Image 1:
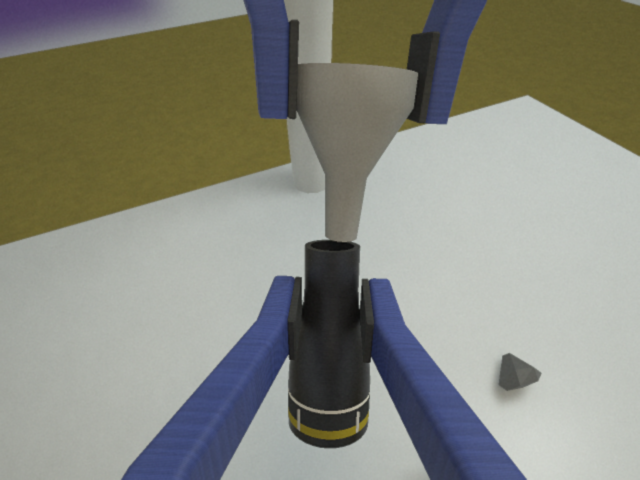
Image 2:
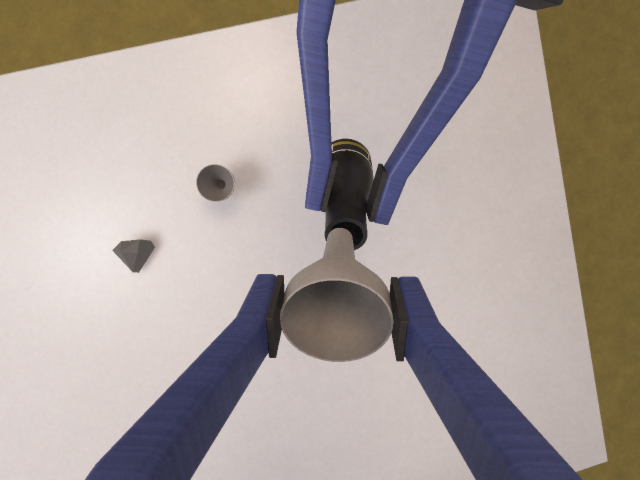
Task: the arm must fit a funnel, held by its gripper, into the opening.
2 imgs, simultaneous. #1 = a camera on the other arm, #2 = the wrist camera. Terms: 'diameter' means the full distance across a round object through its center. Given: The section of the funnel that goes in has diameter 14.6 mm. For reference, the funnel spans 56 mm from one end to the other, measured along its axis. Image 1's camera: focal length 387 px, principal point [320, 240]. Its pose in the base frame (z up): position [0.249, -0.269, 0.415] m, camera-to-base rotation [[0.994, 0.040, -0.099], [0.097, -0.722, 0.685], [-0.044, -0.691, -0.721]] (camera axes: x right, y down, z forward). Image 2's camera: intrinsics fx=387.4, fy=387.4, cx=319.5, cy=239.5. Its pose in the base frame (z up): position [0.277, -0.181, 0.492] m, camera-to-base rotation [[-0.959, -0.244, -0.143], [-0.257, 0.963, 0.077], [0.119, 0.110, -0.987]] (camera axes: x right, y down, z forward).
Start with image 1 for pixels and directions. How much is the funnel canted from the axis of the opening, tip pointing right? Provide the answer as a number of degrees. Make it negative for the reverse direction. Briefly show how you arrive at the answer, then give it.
Tip at [340, 236]
50 mm back along its center line: [353, 90]
If it were straight, that would be at [345, 91]
The difference has a component of 7.7 px right
At about 3.04 px/mm, that's 7.7 / 3.04 = 2.5 mm
Its rear end leans asin(2.5 / 50) = 3° that way, so its tip points left
Final answer: -3
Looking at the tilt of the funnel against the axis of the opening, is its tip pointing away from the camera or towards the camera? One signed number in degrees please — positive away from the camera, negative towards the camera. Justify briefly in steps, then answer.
Tip at [340, 236]
50 mm back along its center line: [353, 90]
If it were straight, that would be at [345, 91]
The difference has a component of 2.6 px towards the camera
At about 0.48 px/mm, that's 2.6 / 0.48 = 5.4 mm
Its rear end leans asin(5.4 / 50) = 6° that way, so its tip points away from the camera
Final answer: 6
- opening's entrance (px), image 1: [332, 245]
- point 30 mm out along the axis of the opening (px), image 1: [334, 162]
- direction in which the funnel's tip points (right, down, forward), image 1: [-0.06, 0.94, 0.33]
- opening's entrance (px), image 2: [346, 235]
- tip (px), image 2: [340, 238]
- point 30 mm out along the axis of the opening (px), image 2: [346, 279]
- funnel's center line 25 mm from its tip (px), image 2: [338, 270]
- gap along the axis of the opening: 3.5 mm
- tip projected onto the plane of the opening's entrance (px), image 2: [340, 234]
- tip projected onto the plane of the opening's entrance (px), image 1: [340, 245]
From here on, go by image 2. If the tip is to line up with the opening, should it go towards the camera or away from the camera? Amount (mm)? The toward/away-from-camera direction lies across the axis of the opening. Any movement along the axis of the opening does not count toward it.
away, 0.9 mm
